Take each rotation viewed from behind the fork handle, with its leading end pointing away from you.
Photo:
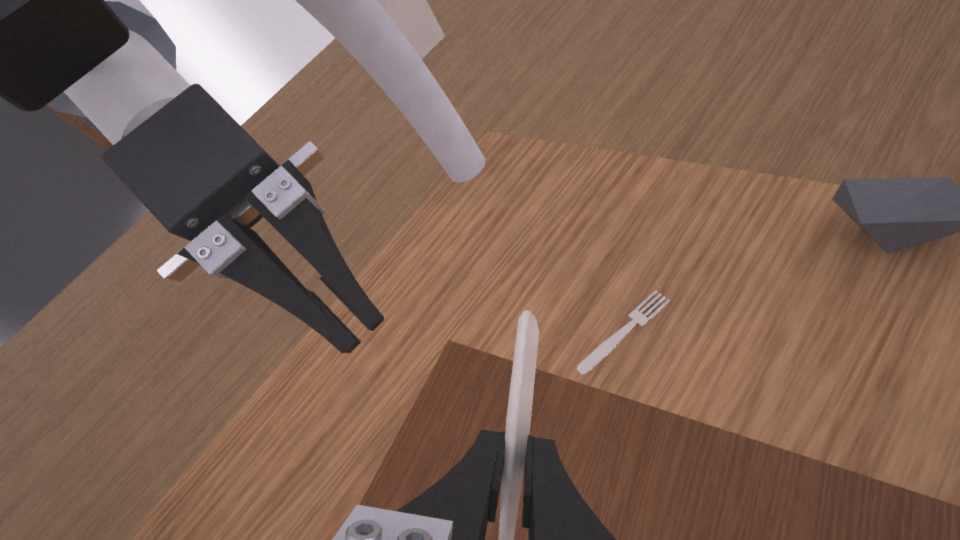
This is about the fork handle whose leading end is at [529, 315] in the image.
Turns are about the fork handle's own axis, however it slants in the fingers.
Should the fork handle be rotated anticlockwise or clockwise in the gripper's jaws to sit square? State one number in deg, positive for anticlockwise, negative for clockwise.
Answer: -24
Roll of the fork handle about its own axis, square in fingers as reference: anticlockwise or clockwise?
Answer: anticlockwise
